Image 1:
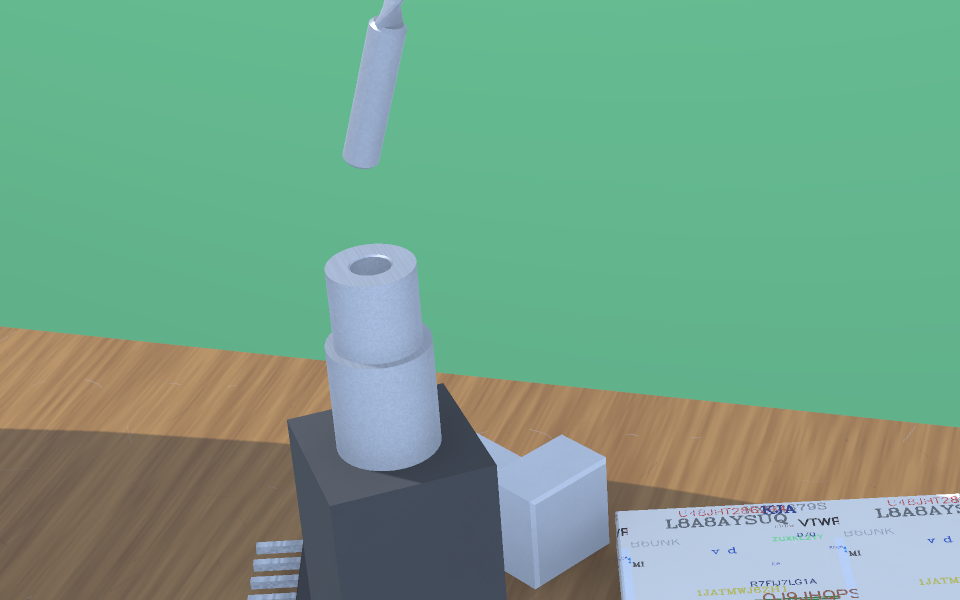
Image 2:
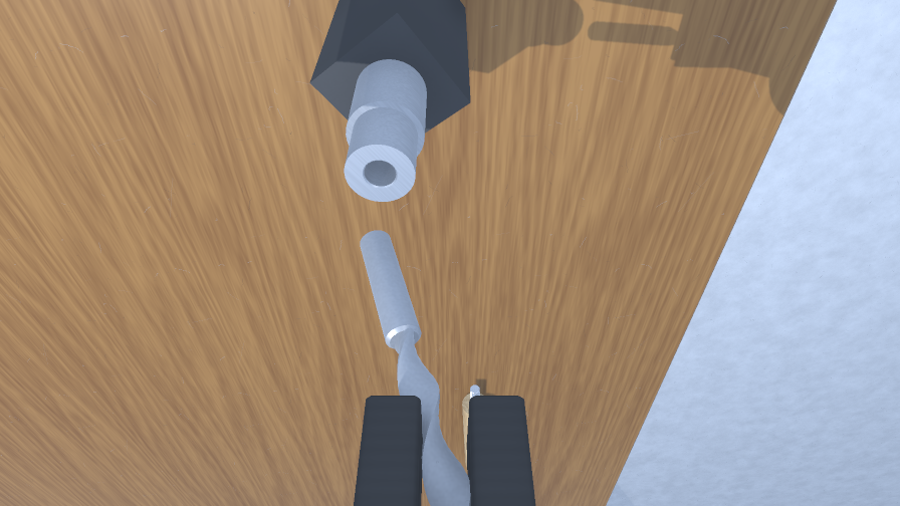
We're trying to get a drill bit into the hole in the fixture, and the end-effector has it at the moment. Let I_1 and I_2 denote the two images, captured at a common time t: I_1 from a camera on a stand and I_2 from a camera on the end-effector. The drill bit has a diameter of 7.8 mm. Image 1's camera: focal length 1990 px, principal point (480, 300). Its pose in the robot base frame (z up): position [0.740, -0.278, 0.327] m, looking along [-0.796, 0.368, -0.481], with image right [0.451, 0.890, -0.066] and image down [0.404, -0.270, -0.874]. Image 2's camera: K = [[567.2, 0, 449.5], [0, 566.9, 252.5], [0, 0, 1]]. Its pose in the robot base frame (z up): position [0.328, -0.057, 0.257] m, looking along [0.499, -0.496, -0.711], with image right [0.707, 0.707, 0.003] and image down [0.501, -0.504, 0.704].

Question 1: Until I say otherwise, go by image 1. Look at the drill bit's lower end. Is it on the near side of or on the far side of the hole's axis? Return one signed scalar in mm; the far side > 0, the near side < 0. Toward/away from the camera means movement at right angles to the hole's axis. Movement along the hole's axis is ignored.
-1.6
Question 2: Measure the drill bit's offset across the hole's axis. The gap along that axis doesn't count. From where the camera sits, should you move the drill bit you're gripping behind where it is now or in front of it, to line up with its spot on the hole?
Behind
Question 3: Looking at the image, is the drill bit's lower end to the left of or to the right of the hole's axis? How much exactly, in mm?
right, 0.1 mm
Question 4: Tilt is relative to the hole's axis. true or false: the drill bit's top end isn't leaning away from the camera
true
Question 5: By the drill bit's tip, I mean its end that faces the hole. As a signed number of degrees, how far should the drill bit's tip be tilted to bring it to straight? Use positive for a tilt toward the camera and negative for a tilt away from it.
+5.7°
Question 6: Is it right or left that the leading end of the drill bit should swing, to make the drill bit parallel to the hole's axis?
right
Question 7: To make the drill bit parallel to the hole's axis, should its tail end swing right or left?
left
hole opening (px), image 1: (370, 264)
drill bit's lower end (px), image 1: (360, 161)
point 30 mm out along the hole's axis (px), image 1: (357, 138)
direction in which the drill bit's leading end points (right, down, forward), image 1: [-0.21, 0.82, 0.53]
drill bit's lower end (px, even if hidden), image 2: (374, 240)
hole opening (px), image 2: (379, 174)
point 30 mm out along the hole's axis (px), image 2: (369, 248)
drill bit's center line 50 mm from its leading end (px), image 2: (425, 410)
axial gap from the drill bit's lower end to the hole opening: 25.4 mm
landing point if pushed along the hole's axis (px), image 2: (383, 178)
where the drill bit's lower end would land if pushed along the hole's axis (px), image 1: (371, 268)
